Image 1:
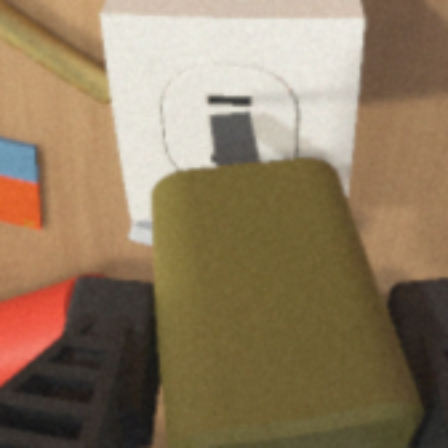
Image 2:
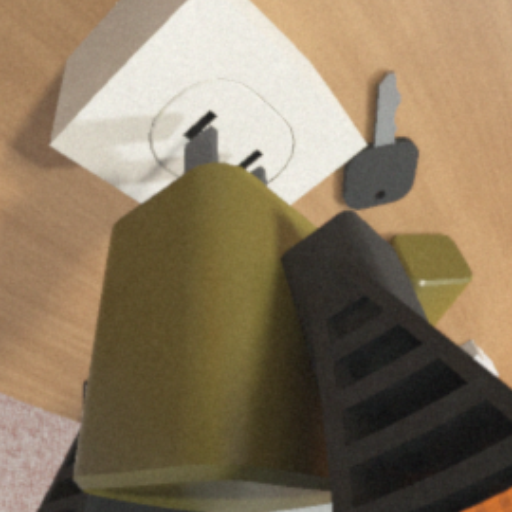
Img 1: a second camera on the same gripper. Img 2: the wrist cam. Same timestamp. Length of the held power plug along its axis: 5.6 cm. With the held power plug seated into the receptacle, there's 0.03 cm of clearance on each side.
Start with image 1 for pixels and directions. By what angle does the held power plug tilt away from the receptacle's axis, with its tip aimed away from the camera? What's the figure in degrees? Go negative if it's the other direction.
-1

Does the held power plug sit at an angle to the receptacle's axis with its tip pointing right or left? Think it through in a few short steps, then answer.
Tip at [230, 144]
50 mm back along its center line: [287, 433]
If it were straight, that would be at [208, 433]
The difference has a component of 79.6 px right
At about 9.46 px/mm, that's 79.6 / 9.46 = 8.4 mm
Its back end leans asin(8.4 / 50) = 10° that way, so its tip points left
=> Left

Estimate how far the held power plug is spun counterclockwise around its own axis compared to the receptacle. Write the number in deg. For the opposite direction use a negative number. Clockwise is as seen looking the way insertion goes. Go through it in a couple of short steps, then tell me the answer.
Across its tip, its midline runs from [210, 145] to [250, 142]
Matched to the receptacle, that would run from [210, 145] to [250, 142]
So it's rolled about 0°
=> 0
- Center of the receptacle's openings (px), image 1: [230, 130]
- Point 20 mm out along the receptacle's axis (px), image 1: [222, 221]
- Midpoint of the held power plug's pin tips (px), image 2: [226, 155]
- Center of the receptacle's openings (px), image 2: [224, 144]
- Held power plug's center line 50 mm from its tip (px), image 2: [232, 453]
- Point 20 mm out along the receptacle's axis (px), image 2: [247, 223]
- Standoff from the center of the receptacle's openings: 3.2 mm
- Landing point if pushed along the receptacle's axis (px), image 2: [223, 145]
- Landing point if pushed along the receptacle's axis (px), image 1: [231, 131]
